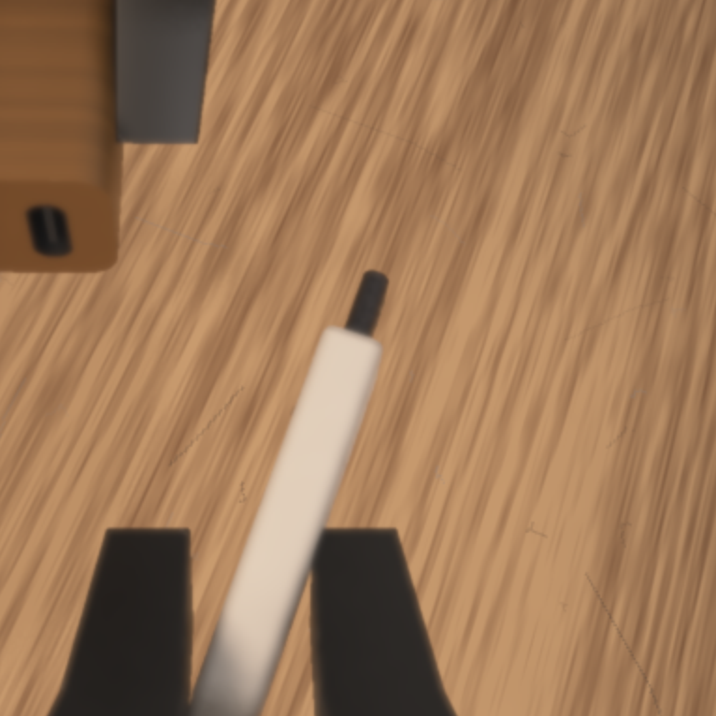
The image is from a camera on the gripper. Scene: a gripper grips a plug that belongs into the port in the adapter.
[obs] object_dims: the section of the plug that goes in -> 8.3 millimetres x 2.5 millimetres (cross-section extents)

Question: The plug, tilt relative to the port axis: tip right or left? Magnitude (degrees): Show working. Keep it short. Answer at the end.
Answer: Tip at (375, 285)
30 mm back along its center line: (269, 584)
If it were straight, that would be at (392, 596)
The difference has a component of 118.0 px left
At about 11.47 px/mm, that's 118.0 / 11.47 = 10.3 mm
Its tail end leans asin(10.3 / 30) = 20° that way, so its tip points right
Answer: right, 20°

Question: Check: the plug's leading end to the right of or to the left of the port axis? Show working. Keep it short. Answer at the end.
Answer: Tip at (375, 285), port at (49, 231)
Gap along the axis ≈ 0.9 mm
Pushed straight in, it lands at (374, 277)
Its miss has a component of 325.4 px right
Scale that way ≈ 10.63 px/mm
Offset = 325.4 / 10.63 = 30.6 mm
Answer: right

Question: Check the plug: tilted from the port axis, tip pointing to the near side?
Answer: yes

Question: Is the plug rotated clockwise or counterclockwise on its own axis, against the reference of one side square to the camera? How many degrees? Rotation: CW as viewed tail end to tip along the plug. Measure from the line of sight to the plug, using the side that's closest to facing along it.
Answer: counterclockwise, 3°

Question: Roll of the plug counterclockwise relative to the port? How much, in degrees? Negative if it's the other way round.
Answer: +2

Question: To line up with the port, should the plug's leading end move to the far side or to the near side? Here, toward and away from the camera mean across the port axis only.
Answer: near side

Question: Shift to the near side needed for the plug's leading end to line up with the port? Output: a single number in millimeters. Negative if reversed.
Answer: +8.2

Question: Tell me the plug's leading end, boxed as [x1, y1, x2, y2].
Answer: [361, 269, 389, 301]

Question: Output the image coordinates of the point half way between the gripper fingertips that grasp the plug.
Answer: (251, 578)

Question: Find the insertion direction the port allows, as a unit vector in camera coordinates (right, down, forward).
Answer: [0.00, -0.87, 0.50]

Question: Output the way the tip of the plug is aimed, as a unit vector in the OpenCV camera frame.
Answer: [0.35, -0.87, 0.34]
